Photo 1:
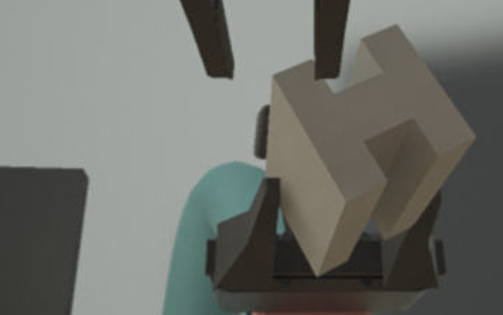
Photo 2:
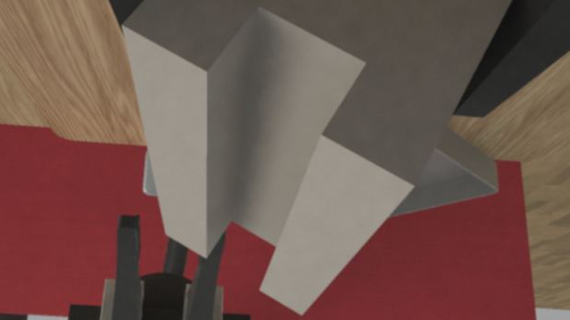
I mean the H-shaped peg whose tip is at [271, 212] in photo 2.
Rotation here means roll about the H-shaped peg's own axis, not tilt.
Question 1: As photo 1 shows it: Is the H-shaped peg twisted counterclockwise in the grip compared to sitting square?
yes
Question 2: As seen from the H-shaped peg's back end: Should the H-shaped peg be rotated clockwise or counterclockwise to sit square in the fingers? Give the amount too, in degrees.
counterclockwise, 27 degrees
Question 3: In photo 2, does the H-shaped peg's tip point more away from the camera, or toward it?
away
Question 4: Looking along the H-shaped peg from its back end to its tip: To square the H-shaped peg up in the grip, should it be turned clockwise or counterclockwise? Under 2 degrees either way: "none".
counterclockwise
